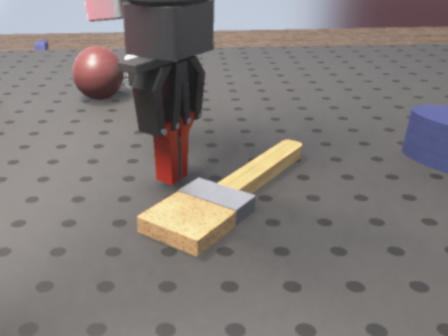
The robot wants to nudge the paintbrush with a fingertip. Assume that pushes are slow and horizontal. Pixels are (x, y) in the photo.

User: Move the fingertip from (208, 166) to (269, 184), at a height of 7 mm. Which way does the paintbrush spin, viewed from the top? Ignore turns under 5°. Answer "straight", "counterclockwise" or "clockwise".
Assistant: clockwise
